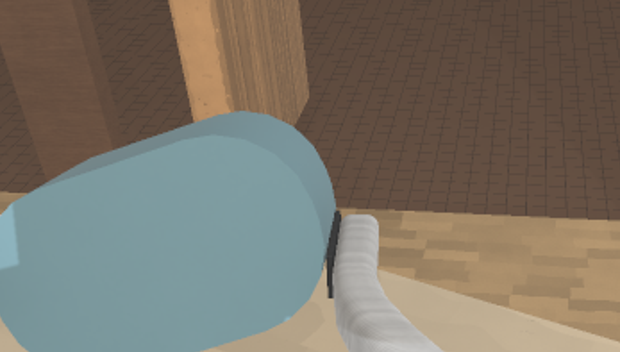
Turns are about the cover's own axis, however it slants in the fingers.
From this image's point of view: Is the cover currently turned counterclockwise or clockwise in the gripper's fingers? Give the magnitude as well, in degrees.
18.4 degrees counterclockwise

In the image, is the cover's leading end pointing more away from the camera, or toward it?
Away
